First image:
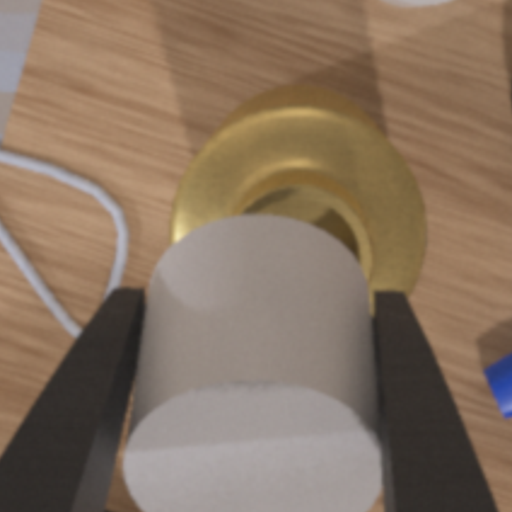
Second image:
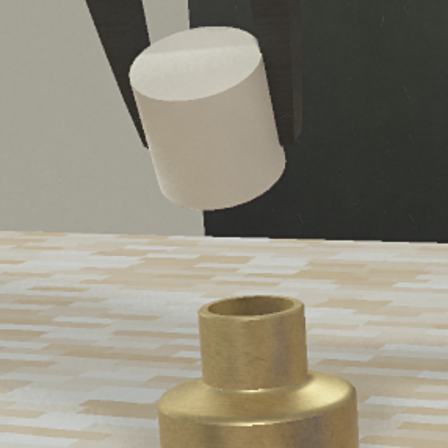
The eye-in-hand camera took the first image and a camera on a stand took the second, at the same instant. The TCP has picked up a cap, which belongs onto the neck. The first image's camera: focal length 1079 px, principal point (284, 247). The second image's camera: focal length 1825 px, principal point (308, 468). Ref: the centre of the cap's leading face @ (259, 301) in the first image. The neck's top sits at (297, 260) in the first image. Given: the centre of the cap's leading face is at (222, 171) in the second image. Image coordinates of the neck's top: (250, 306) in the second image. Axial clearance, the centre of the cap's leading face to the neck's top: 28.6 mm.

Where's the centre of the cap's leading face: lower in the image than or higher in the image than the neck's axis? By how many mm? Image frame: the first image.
1 mm higher

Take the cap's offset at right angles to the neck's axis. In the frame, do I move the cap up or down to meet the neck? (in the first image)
down

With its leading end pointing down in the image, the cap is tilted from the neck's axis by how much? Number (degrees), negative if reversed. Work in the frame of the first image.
-27

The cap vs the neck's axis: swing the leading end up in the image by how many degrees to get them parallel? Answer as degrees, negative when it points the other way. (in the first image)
-27

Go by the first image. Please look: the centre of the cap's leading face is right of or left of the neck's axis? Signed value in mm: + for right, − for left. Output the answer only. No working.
-5

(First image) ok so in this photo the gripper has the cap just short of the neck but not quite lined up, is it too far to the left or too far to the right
too far to the left
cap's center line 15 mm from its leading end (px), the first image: (256, 390)
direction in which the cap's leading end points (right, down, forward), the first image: [0.00, -0.62, 0.78]
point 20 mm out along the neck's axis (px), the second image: (244, 213)
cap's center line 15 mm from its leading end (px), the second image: (207, 111)
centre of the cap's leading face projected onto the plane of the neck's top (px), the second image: (231, 304)
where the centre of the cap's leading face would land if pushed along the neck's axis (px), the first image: (265, 253)
